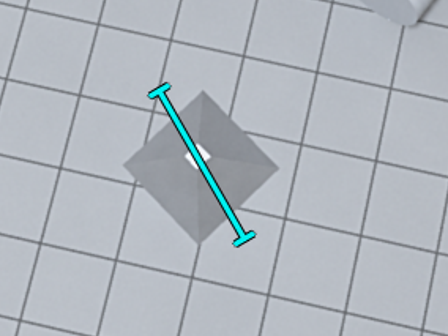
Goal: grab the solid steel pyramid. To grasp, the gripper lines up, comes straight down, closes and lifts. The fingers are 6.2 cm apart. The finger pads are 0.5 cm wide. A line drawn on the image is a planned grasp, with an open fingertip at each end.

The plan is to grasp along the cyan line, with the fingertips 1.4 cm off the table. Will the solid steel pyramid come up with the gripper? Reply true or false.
false
